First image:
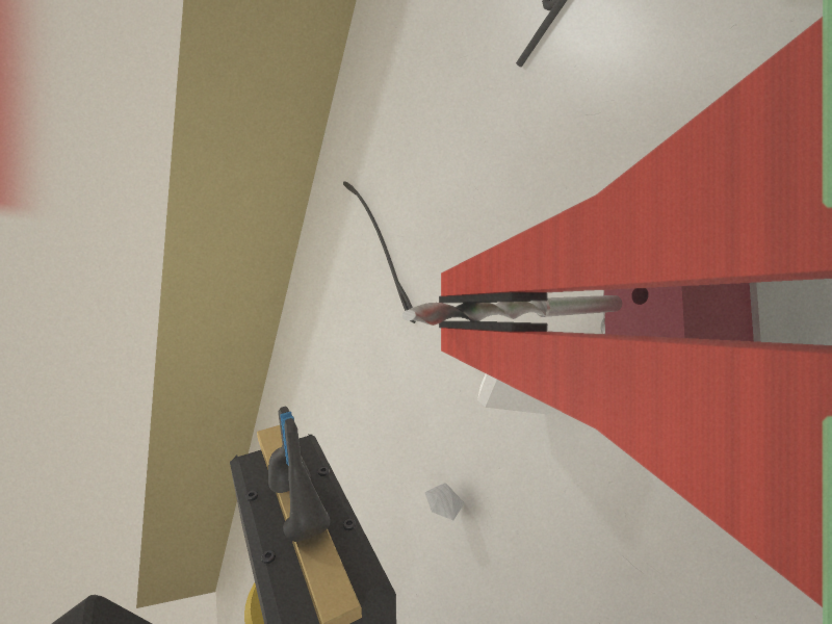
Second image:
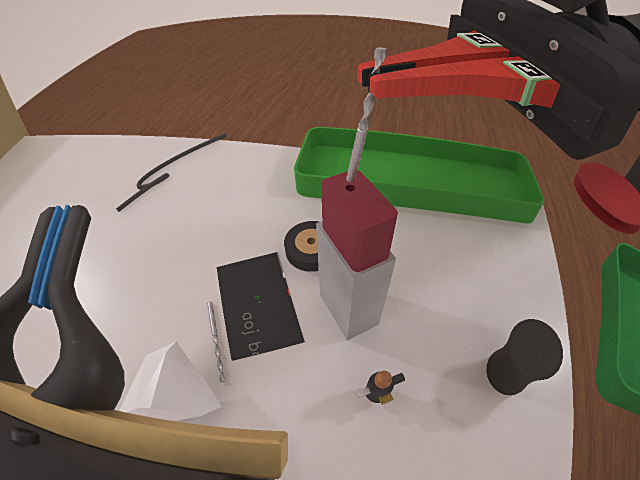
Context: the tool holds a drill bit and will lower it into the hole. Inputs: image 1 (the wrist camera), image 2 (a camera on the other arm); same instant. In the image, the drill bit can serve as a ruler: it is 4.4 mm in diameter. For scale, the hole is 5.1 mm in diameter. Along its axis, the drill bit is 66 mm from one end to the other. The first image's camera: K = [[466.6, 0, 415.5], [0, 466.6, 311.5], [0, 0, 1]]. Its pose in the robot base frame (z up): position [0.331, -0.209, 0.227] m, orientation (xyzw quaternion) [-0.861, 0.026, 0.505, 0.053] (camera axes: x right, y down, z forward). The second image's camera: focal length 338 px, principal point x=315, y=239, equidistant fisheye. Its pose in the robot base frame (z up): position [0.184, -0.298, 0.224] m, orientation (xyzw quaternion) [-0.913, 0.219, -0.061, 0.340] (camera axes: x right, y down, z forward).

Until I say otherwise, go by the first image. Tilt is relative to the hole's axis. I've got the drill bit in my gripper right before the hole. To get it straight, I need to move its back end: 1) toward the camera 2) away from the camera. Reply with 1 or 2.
2

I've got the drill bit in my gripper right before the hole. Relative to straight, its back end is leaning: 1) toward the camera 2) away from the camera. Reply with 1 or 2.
1

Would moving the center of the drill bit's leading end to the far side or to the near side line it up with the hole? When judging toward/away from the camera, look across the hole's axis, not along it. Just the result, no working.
Near side

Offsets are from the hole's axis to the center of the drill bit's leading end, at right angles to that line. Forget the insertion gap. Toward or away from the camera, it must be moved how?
Toward the camera

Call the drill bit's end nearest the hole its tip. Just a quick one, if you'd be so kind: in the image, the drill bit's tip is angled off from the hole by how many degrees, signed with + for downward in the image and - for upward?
-5.3°
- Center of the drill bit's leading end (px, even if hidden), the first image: x=615, y=303
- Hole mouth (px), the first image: x=639, y=295
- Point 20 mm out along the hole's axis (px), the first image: x=588, y=288
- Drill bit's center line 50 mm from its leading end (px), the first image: x=475, y=311
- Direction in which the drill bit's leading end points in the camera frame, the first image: [0.82, -0.04, 0.58]
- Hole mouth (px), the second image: x=350, y=187
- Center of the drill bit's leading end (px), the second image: x=350, y=179
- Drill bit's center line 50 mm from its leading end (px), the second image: x=372, y=86
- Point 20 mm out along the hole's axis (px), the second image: x=351, y=155
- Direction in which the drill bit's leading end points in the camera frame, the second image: [-0.10, 0.60, 0.80]
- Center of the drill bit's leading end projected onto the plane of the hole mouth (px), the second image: x=349, y=192
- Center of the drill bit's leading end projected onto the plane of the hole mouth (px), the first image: x=634, y=305

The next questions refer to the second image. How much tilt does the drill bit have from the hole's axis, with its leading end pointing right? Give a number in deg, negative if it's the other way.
-8.3

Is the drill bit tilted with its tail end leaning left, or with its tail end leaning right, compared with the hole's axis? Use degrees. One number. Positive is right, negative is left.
8.3
